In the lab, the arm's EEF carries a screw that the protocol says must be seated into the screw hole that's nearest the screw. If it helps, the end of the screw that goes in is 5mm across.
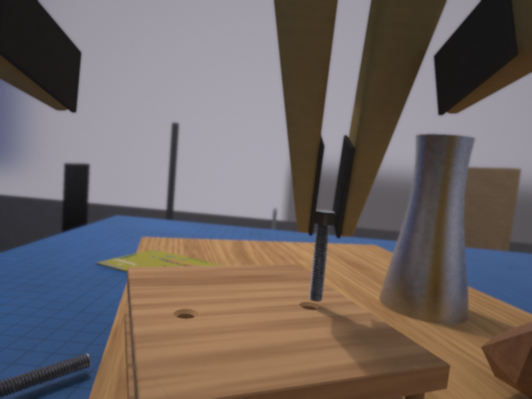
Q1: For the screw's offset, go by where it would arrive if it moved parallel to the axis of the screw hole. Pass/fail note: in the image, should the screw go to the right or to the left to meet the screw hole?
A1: To the left
